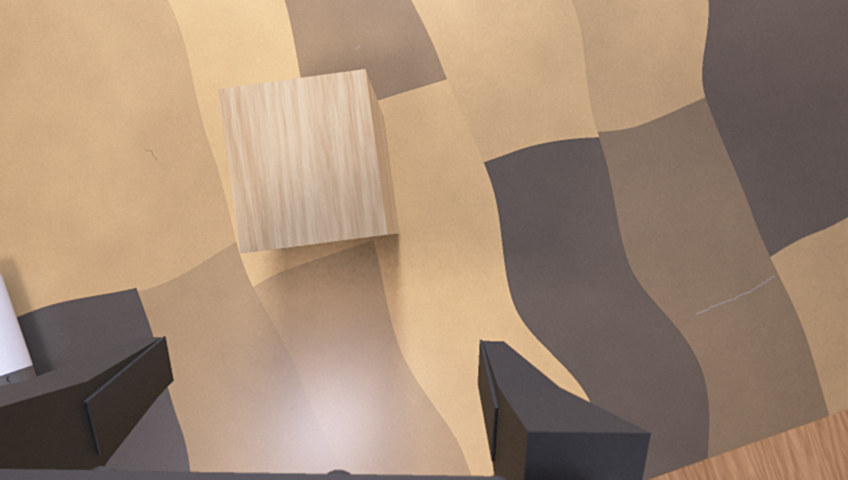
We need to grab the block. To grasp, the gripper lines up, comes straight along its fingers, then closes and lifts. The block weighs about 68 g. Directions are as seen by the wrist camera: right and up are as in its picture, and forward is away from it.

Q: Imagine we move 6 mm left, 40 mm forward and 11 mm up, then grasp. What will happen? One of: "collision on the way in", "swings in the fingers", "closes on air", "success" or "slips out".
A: closes on air

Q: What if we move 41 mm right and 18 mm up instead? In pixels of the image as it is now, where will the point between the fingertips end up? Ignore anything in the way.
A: [465, 295]

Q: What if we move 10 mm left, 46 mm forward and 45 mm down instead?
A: [326, 440]
